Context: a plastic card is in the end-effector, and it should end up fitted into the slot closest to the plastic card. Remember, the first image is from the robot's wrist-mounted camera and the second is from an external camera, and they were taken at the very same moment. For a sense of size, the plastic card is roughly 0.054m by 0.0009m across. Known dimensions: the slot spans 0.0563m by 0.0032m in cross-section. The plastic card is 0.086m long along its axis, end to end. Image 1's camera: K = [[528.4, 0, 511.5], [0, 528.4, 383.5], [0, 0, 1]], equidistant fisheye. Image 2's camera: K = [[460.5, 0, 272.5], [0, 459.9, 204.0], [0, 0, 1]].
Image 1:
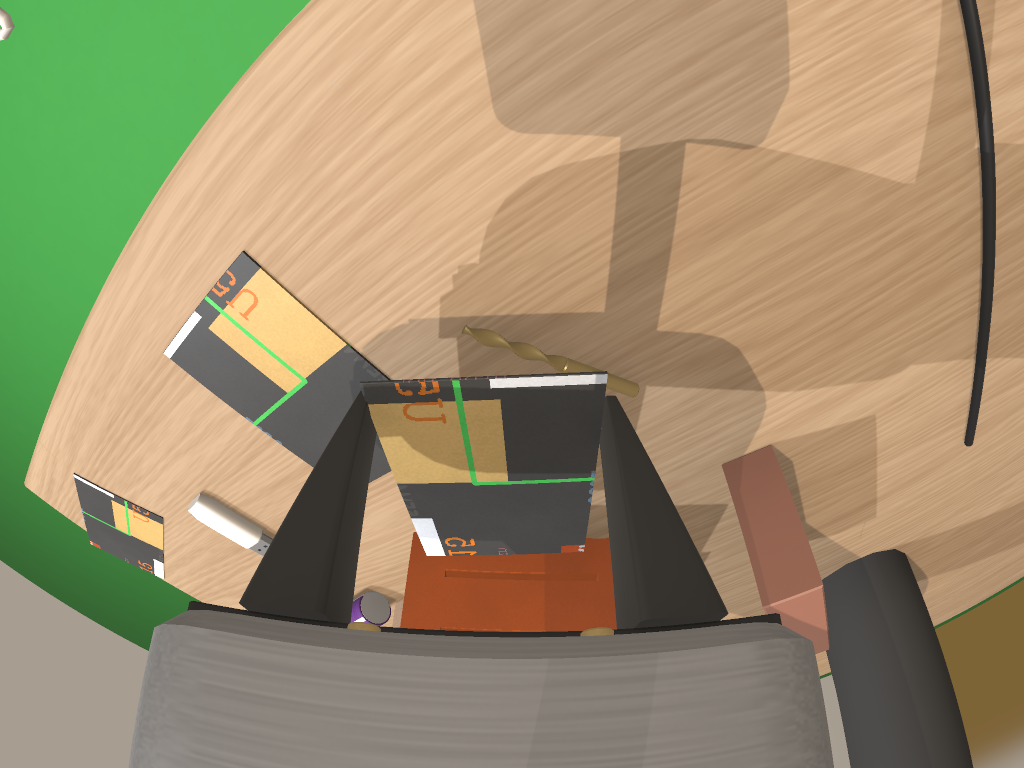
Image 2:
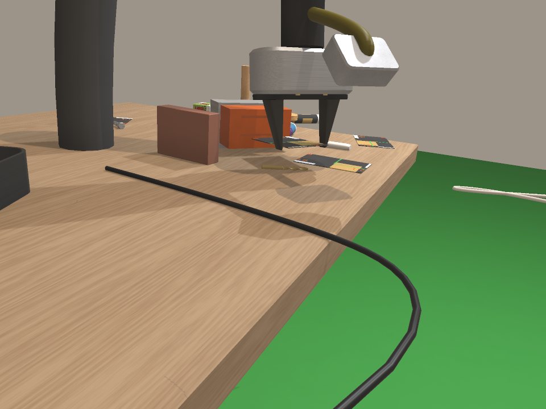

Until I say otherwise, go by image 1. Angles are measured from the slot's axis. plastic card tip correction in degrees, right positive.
-4.7

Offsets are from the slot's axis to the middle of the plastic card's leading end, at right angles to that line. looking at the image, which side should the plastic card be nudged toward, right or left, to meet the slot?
right

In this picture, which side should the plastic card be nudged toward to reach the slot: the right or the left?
It should be nudged toward the right.

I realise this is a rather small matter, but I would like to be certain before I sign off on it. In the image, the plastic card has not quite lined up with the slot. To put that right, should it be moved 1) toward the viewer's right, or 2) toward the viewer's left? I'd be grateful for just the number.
1

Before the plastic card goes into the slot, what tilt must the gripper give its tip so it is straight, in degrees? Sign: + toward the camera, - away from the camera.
+5.3°

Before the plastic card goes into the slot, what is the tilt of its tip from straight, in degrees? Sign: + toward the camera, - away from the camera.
-5.3°
